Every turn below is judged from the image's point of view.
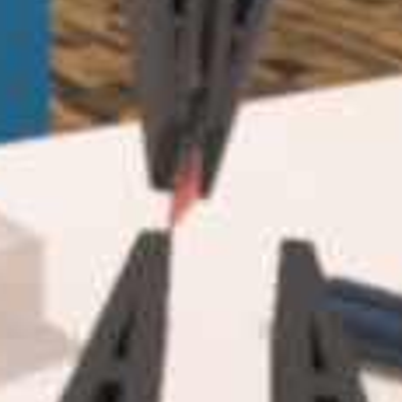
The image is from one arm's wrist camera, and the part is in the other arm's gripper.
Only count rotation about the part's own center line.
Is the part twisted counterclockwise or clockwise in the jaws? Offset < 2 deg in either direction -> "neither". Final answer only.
clockwise

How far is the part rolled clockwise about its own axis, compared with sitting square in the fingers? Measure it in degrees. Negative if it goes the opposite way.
+20
